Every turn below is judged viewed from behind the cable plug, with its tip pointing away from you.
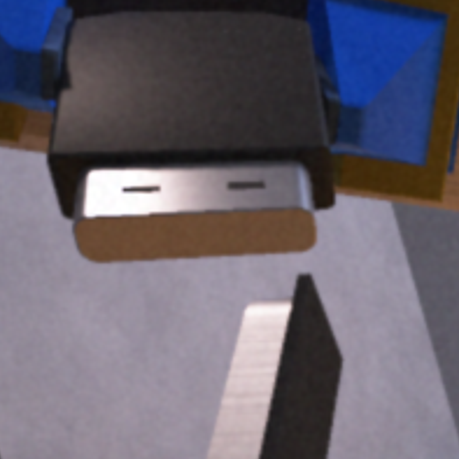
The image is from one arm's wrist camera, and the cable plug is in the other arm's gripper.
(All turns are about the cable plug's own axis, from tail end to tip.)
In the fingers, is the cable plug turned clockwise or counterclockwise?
Clockwise
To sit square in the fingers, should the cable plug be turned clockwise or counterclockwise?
Counterclockwise
